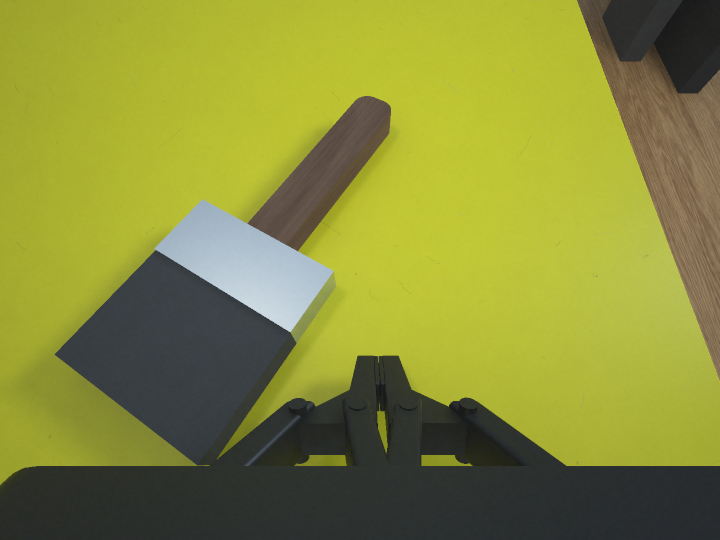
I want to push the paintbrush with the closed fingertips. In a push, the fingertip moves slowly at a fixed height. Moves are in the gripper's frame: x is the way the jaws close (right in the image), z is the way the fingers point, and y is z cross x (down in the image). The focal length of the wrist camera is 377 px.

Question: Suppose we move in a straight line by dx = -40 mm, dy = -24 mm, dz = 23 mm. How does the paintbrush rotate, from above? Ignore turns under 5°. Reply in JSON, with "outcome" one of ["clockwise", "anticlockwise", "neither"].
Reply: {"outcome": "neither"}
